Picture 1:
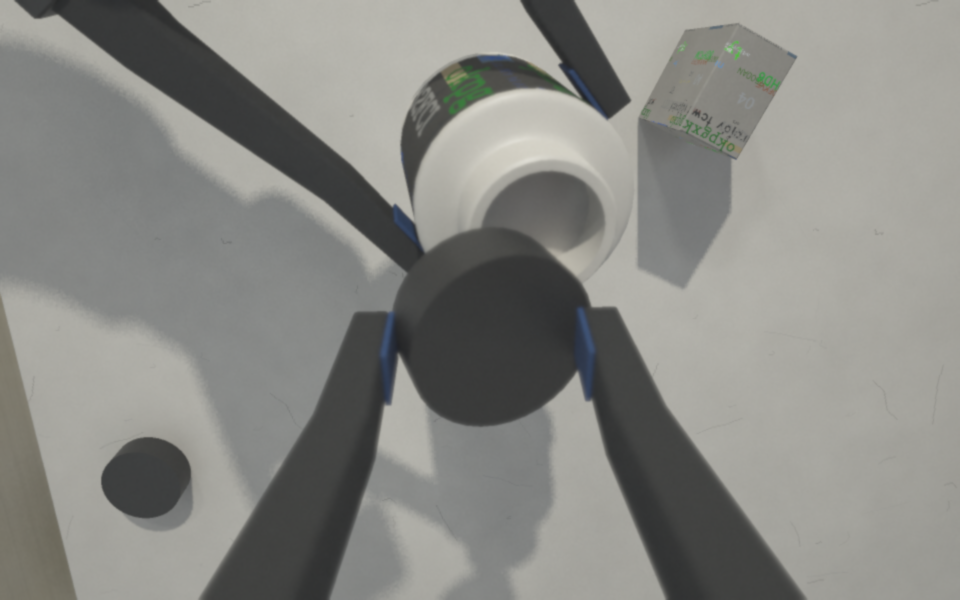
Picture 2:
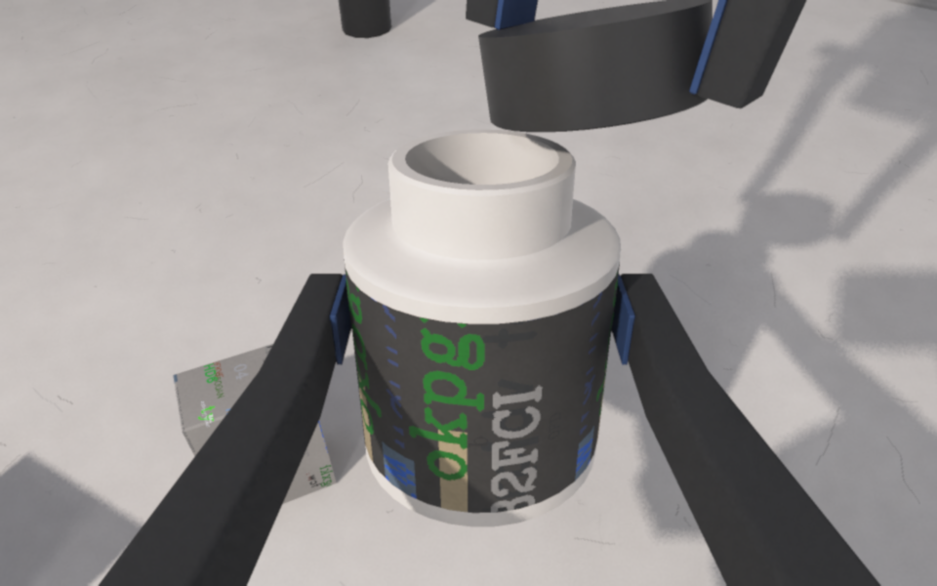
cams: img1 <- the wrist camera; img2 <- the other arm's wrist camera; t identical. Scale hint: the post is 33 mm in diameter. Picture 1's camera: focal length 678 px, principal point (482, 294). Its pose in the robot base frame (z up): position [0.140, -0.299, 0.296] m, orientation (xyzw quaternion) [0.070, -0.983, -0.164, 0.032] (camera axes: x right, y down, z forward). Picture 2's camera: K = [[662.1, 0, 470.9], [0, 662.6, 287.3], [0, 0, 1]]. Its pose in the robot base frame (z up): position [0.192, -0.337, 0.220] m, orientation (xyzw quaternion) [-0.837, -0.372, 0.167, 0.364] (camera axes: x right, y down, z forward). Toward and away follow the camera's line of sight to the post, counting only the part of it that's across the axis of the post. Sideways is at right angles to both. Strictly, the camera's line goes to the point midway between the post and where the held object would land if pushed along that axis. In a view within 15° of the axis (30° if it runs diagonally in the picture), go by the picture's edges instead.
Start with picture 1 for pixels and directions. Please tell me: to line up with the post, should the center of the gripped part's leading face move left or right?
right

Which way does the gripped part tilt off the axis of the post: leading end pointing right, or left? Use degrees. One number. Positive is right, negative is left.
-10

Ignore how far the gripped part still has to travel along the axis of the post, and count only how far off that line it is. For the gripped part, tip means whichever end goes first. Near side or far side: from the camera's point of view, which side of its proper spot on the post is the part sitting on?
Far side

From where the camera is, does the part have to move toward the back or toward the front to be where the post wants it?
front
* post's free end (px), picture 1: (543, 232)
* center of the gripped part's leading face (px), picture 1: (479, 311)
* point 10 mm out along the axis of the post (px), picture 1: (556, 252)
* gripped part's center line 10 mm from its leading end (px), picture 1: (497, 335)
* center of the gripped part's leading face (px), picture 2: (597, 105)
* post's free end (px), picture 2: (481, 156)
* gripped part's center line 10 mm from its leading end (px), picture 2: (592, 43)
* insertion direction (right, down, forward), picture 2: [0.00, 0.86, 0.51]
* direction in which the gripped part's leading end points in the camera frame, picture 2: [0.15, 0.90, 0.41]
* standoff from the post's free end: 8.8 mm
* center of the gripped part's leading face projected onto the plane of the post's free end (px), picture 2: (593, 155)
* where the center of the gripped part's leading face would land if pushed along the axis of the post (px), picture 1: (472, 290)

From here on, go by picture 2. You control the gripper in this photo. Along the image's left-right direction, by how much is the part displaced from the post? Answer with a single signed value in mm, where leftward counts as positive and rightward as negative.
-19.5 mm

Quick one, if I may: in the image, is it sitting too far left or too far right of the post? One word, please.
right

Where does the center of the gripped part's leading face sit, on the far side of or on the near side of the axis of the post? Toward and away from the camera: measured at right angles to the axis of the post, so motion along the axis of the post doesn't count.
far side

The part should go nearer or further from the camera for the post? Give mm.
Nearer, 2.3 mm.

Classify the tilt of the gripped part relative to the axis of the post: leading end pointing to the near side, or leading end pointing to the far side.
near side

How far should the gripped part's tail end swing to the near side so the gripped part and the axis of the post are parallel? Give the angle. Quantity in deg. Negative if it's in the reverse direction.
5
